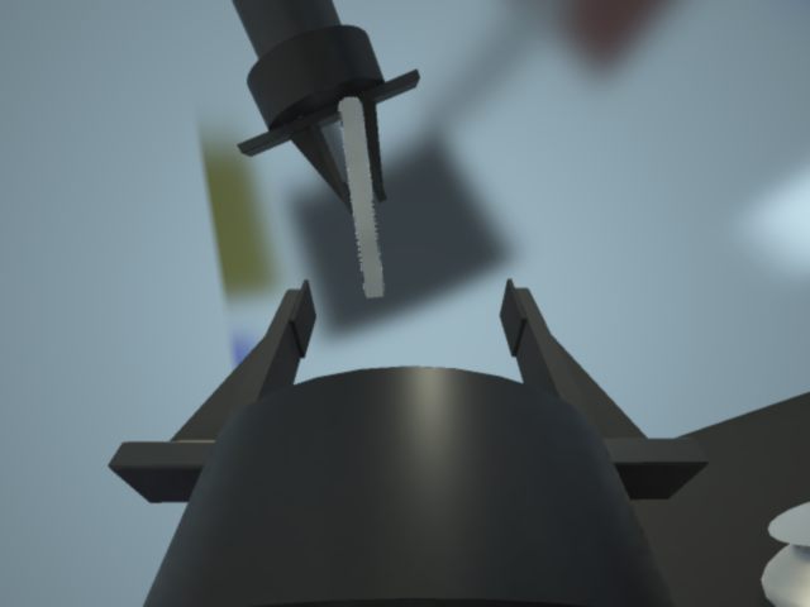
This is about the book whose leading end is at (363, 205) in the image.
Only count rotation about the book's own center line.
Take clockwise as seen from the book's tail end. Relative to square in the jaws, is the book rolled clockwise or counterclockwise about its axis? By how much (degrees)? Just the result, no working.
16.1° counterclockwise

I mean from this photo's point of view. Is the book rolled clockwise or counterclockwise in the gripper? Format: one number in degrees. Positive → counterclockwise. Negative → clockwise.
-16.1

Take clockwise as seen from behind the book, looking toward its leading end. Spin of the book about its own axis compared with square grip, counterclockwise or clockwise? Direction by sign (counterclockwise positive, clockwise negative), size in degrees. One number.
16.1
